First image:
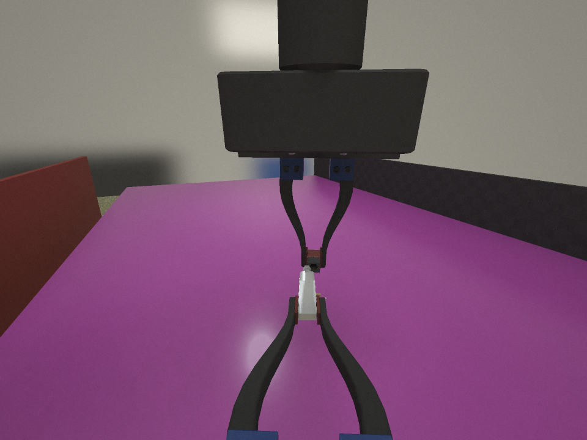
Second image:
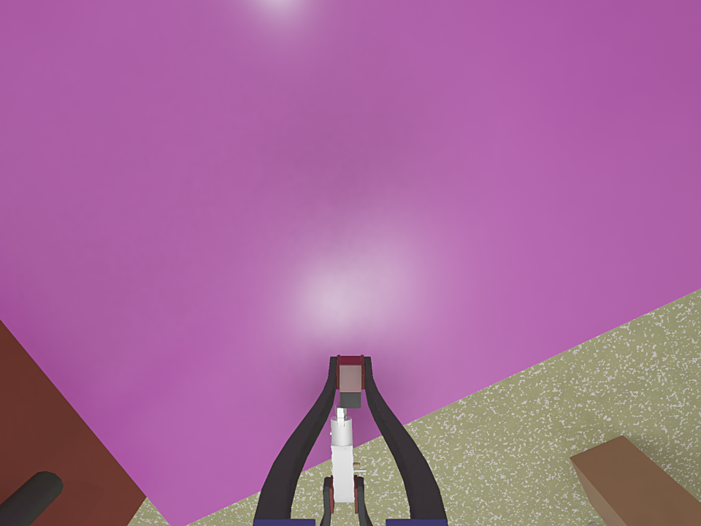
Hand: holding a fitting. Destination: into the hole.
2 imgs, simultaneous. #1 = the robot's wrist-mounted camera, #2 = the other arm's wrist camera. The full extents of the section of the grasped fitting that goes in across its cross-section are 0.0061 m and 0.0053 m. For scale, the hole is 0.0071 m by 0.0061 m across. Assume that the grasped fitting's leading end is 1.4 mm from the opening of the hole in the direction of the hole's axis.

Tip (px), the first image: (307, 268)
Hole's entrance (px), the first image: (313, 267)
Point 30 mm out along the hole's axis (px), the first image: (313, 288)
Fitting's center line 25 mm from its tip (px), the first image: (307, 285)
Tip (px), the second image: (340, 404)
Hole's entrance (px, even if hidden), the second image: (350, 402)
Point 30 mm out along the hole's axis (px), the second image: (350, 452)
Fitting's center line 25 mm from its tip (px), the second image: (342, 446)
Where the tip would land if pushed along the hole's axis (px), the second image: (340, 402)
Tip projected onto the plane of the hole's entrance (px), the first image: (307, 267)
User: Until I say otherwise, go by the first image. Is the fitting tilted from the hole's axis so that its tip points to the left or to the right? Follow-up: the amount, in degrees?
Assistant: Left, 1.9 degrees
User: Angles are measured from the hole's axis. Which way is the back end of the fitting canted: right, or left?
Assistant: It's canted right.
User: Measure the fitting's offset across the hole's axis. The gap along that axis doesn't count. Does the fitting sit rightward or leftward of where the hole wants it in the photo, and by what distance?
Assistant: Leftward, 5 mm
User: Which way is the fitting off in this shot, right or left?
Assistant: It's off to the left.
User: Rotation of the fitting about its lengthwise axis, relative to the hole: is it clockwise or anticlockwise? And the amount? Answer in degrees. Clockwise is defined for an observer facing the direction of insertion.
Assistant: Unclear from this view: probably between 5.0 degrees clockwise and 26.0 degrees anticlockwise. A closer look or another angle would help.
